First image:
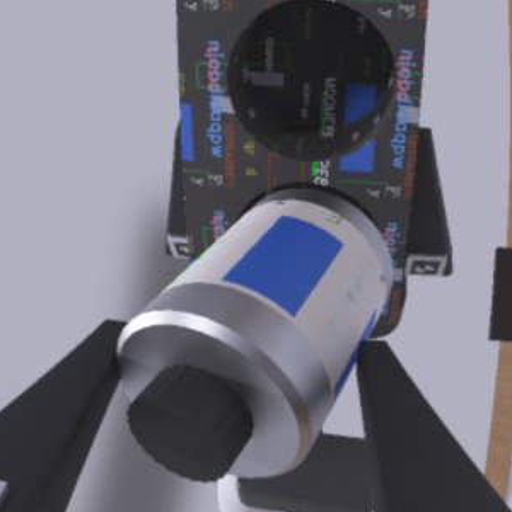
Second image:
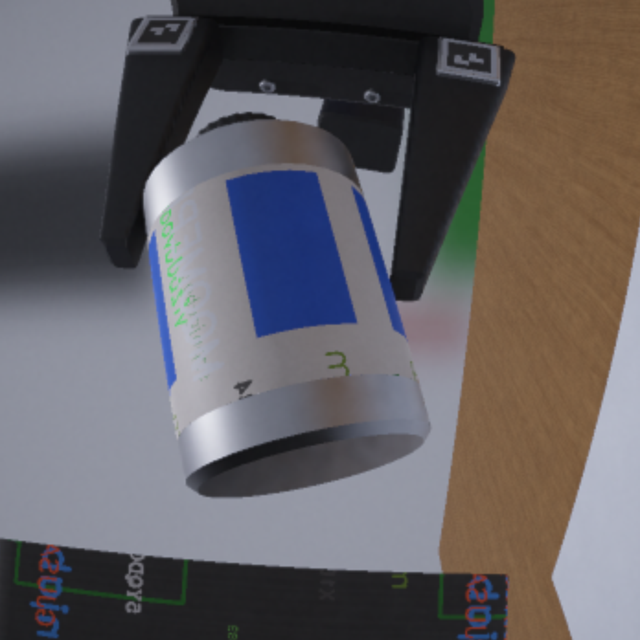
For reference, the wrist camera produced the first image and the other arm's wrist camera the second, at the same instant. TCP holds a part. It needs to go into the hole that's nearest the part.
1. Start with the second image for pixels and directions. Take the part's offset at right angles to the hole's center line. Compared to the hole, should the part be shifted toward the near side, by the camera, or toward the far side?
Toward the near side, 9.6 mm.

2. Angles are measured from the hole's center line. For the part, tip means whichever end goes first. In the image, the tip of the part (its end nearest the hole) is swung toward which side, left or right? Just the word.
right

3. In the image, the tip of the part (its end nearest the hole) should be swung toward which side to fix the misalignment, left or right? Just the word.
left

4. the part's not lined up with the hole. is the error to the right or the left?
to the right

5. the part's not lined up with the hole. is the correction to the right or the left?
to the left

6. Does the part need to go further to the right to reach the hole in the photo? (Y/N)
N
